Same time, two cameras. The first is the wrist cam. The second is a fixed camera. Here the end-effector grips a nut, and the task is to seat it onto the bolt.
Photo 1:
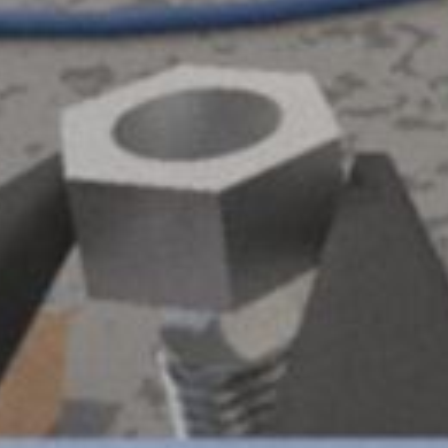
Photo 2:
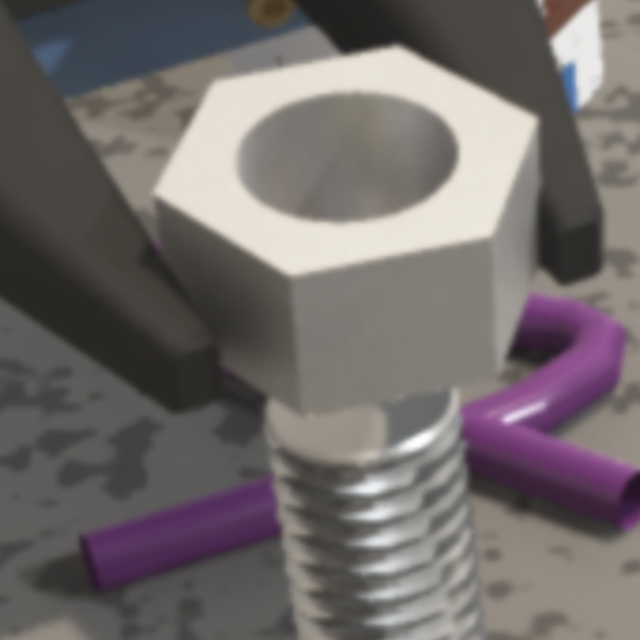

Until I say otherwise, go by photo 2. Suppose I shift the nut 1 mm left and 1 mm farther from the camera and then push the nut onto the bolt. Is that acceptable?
No. Swing the nut's rear end 2 degrees left and 8 degrees farther from the camera, pivoting on its bottom. Then make that move, and guide it straight on.
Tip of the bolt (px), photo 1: [228, 318]
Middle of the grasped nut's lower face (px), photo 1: [213, 239]
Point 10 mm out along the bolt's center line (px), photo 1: [214, 246]
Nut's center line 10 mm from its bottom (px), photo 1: [202, 154]
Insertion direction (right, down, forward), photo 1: [0.01, 0.83, 0.56]
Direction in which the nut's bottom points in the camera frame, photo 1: [0.00, 0.90, 0.43]
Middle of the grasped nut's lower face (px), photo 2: [356, 297]
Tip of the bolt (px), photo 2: [360, 401]
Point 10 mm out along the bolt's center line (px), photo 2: [346, 293]
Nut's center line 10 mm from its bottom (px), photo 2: [349, 194]
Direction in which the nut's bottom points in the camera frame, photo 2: [0.10, 0.82, 0.56]
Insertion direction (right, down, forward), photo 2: [0.14, 0.89, 0.44]
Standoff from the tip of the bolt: 10 mm
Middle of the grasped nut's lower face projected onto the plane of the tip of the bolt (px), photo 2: [370, 406]
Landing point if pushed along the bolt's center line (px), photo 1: [227, 311]
